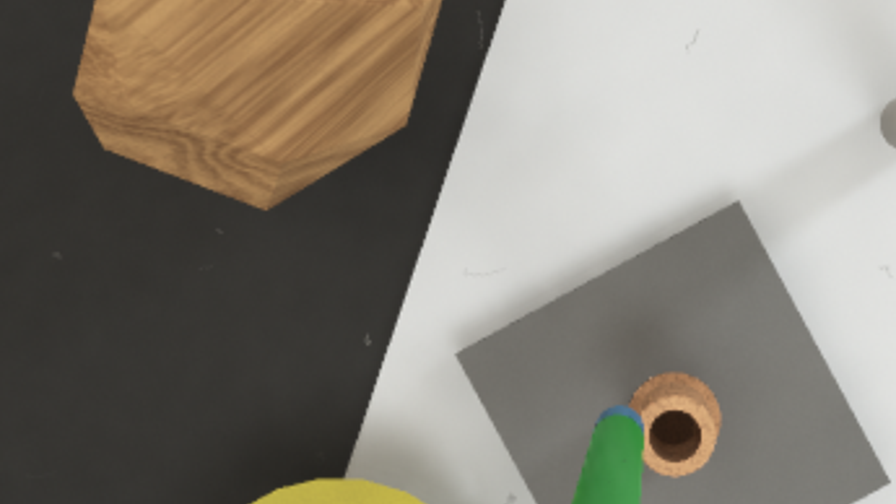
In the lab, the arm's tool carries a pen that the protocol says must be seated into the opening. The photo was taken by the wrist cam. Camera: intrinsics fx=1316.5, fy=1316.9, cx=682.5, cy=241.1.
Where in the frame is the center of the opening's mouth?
(675, 436)

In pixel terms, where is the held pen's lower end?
(619, 429)

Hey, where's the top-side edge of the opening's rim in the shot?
(675, 409)

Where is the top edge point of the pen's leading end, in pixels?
(619, 410)

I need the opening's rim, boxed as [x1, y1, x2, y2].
[648, 409, 701, 462]

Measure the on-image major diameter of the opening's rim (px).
53 px

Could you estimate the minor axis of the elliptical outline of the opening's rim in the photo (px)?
52 px

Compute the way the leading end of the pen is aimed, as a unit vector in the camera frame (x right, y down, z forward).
[-0.02, -0.01, 1.00]

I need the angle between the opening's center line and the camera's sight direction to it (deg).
9°

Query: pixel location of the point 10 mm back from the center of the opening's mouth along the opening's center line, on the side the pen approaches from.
(675, 444)

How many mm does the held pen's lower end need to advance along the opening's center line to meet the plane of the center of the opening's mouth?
Can't tell exactly when looking along the axis: probably 4 to 32 mm. A side view would settle it.

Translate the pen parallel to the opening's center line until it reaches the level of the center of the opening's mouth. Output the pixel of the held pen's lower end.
(622, 414)

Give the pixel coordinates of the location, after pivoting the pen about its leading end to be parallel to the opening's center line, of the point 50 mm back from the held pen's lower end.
(609, 482)

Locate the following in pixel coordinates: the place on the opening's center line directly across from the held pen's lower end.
(676, 453)

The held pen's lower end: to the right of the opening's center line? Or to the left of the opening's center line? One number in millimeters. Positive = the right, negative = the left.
-10

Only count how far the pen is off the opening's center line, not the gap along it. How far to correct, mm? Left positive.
-10 mm

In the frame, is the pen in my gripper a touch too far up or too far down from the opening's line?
up

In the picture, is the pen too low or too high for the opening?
It's too high in the picture.
